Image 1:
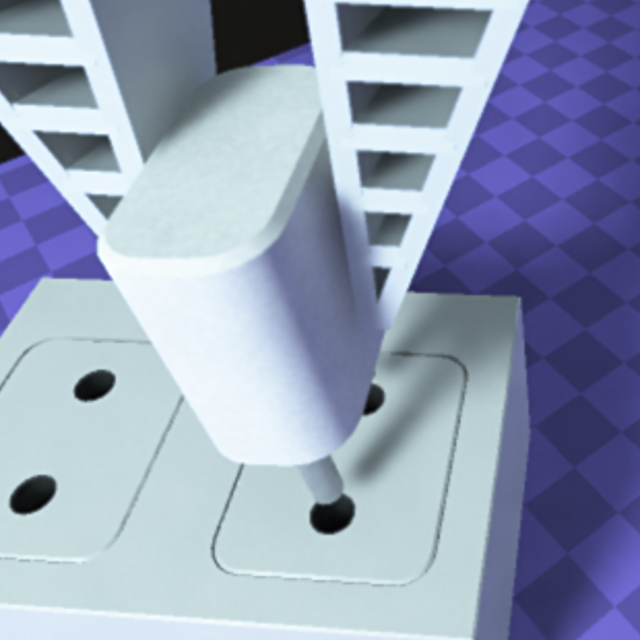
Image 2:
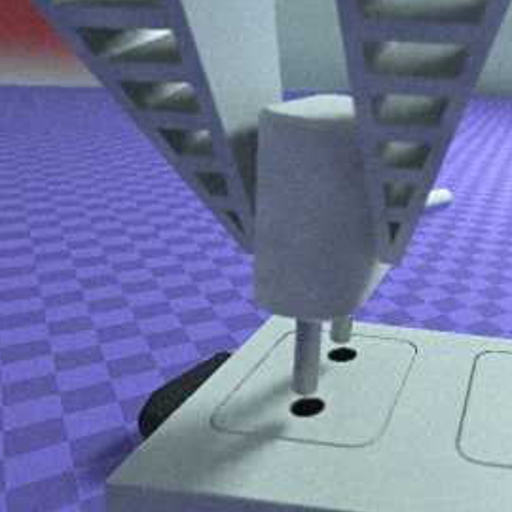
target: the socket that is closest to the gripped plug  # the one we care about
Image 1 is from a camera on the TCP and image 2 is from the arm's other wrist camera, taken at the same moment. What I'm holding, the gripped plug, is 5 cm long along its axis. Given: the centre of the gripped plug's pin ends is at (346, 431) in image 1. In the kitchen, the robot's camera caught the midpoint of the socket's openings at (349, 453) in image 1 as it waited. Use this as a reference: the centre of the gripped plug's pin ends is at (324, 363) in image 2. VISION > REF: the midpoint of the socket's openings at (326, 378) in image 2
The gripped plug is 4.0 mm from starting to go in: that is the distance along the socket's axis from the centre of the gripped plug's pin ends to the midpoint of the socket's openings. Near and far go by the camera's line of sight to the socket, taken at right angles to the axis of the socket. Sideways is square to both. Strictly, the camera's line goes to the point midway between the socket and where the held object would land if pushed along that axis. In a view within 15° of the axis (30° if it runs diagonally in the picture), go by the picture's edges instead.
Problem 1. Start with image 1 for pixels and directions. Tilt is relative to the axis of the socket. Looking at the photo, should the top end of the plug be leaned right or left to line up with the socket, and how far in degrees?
Right, 3°

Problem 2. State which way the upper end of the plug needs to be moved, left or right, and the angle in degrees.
Right, 3 degrees

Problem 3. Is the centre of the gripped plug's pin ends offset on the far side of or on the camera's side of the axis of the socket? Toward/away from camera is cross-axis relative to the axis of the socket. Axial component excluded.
far side

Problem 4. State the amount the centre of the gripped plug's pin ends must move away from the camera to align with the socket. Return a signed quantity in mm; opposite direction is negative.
-0.9

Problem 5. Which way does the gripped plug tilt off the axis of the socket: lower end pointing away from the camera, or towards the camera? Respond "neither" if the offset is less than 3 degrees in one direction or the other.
neither

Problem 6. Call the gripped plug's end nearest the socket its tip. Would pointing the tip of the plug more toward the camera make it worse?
Yes

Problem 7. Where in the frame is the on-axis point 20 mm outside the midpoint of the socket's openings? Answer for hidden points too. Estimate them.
(320, 367)

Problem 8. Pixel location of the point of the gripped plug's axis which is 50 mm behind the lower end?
(227, 150)

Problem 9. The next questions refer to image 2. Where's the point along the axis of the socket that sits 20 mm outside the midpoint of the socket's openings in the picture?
(327, 285)

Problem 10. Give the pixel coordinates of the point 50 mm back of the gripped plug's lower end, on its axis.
(342, 107)

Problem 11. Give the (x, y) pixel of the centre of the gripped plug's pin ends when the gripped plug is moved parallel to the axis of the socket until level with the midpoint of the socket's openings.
(324, 381)

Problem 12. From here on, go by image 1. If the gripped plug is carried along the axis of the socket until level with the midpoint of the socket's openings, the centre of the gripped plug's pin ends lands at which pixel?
(351, 447)

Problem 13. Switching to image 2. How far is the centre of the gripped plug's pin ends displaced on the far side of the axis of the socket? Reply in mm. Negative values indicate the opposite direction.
-0.9
